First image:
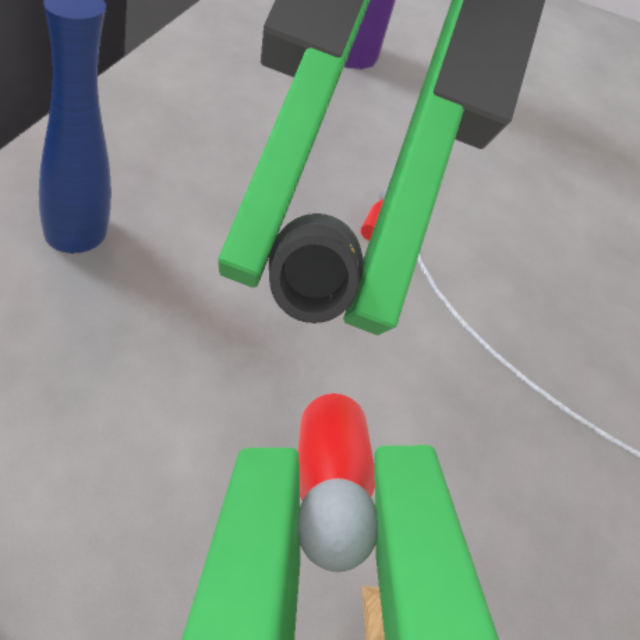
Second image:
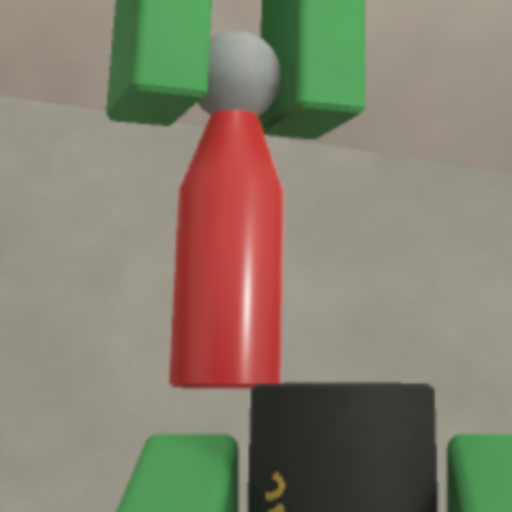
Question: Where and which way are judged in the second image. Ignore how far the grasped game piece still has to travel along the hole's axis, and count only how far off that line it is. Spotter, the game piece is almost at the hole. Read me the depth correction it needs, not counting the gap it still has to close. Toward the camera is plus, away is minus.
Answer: +27 mm
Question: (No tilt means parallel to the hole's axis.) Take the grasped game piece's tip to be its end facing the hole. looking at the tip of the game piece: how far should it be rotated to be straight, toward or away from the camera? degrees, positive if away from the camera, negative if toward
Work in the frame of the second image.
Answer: -2°
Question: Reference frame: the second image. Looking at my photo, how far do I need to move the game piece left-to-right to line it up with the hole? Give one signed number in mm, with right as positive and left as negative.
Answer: +13 mm
